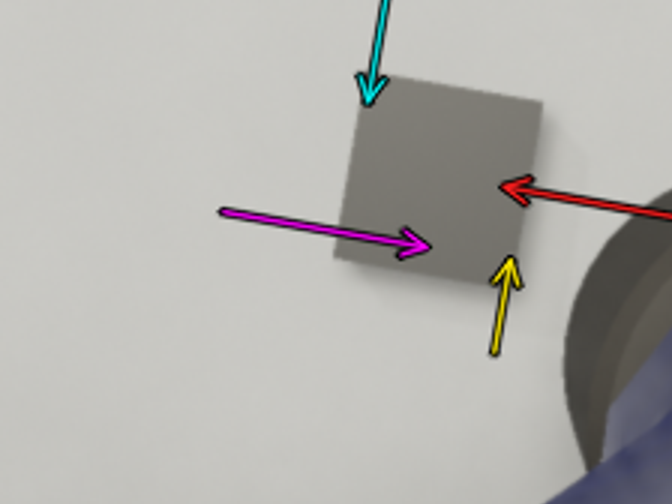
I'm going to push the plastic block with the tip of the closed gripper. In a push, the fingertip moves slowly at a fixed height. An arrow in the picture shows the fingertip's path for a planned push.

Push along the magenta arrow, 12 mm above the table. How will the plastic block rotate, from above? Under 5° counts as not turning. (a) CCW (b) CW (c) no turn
a
